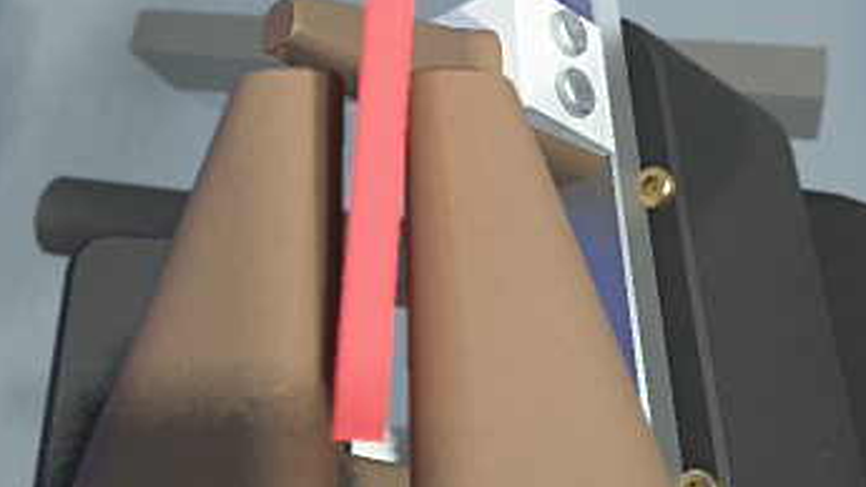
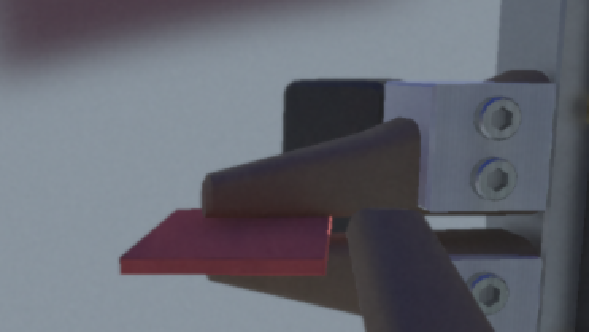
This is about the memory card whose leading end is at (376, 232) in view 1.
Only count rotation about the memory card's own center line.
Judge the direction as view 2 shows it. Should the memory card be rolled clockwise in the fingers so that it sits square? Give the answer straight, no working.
Yes
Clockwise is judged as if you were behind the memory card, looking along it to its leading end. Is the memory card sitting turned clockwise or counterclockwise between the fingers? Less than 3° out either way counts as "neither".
Clockwise
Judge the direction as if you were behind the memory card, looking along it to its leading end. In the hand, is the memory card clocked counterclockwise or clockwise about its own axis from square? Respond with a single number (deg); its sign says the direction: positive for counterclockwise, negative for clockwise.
-4
